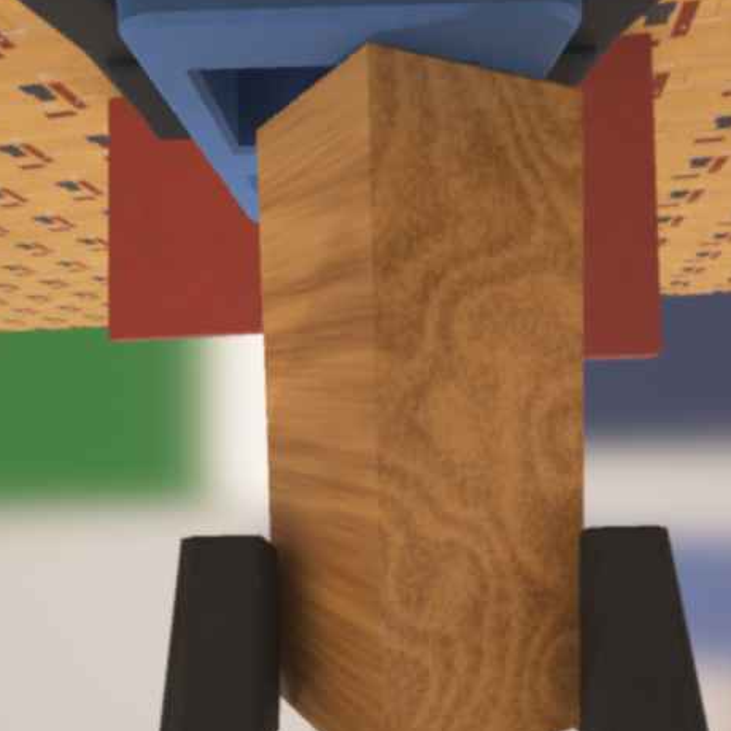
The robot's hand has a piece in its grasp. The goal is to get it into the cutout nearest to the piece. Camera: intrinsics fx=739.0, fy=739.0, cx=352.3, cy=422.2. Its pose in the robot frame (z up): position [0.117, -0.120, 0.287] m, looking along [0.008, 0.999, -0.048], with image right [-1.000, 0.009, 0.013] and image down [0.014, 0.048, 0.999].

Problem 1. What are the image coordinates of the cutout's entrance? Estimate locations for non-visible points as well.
[336, 116]
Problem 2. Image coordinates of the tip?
[409, 106]
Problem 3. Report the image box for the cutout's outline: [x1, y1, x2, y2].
[195, 65, 468, 152]
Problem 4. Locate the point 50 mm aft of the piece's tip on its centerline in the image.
[416, 498]
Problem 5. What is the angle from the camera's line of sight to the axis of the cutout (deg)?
72°
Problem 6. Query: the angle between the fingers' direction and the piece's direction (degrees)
19°
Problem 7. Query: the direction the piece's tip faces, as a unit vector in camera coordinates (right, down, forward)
[-0.02, -1.00, -0.07]
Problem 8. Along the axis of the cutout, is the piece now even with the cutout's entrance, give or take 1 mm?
Yes
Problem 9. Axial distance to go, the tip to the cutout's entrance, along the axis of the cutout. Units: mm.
0.1 mm
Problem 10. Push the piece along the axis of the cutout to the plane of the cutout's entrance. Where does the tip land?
[409, 105]
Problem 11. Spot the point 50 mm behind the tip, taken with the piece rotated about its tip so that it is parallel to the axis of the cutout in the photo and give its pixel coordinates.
[416, 498]
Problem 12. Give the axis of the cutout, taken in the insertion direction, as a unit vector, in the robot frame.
[0.01, -0.12, -0.99]
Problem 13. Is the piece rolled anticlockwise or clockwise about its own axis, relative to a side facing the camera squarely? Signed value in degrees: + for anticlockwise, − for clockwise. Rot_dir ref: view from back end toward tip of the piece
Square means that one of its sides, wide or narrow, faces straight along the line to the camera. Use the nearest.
-34
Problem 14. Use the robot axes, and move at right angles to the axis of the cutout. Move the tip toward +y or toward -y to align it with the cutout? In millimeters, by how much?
+y, 3.2 mm
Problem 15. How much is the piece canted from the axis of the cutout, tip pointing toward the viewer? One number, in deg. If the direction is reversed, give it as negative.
0
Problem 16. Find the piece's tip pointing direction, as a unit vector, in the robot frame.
[0.01, -0.12, -0.99]
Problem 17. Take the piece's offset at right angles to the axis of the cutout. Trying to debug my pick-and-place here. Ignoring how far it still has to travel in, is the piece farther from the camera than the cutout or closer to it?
Closer
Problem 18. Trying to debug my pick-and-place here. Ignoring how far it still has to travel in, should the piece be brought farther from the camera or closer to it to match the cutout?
Farther
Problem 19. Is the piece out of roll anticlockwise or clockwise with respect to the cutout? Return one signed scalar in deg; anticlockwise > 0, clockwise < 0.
-29
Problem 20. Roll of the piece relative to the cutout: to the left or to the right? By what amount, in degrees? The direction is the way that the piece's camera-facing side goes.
Right, 29°
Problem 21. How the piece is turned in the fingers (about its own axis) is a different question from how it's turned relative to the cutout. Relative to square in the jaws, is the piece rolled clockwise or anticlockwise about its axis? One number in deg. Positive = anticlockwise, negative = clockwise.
-29
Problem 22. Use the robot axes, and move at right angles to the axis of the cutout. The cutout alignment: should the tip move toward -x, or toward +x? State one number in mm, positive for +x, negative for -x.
9.4
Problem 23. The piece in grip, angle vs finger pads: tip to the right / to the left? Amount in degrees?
0°
